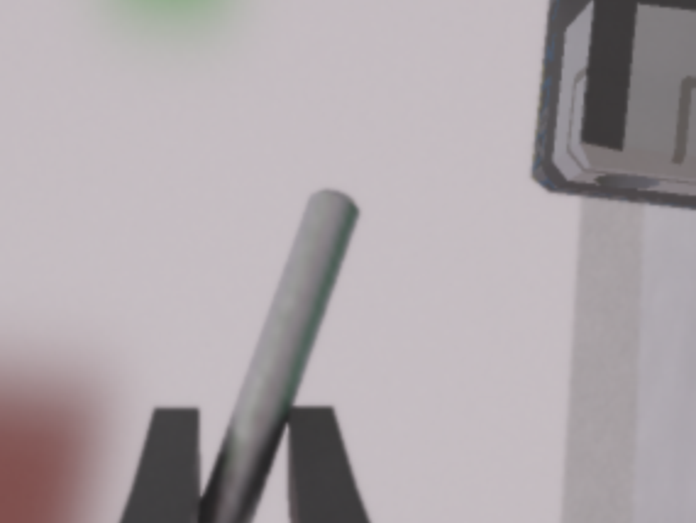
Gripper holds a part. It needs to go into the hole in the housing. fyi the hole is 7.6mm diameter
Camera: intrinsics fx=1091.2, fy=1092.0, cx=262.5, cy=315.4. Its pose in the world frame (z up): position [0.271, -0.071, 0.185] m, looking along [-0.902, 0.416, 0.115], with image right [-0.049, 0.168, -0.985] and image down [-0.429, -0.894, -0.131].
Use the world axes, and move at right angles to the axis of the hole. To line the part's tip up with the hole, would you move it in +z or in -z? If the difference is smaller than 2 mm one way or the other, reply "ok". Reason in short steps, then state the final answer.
Move right ≈ 34.1 mm, along [0.07, 0.00, -1.00]
Move away from the camera ≈ 3.7 mm, along [-0.93, 0.36, -0.07]
z: 34.1 × -1.0 + 3.7 × -0.07 = -34.4 mm
Answer: -z
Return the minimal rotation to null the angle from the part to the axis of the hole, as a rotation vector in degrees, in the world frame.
[11, -4, -10]
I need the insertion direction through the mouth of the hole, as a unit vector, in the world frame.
[0.36, 0.93, 0.02]
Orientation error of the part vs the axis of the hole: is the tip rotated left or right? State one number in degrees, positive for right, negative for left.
11
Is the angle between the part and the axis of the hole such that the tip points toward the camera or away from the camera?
away
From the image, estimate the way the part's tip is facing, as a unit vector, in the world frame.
[0.19, 0.97, -0.18]
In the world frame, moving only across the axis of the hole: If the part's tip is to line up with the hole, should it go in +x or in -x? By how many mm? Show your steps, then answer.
Move right ≈ 34.1 mm, along [0.07, 0.00, -1.00]
Move away from the camera ≈ 3.7 mm, along [-0.93, 0.36, -0.07]
x: 34.1 × 0.07 + 3.7 × -0.93 = -1.1 mm
Answer: -x, 1.1 mm
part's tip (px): (337, 197)
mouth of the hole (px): (626, 181)
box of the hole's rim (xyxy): [594, 174, 660, 188]
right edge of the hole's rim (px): (660, 184)
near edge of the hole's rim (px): (631, 174)
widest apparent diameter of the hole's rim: 66 px
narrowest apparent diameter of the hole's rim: 14 px
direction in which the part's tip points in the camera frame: [0.33, -0.92, 0.21]
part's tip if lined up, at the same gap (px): (622, 226)
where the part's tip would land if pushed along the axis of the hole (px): (342, 152)
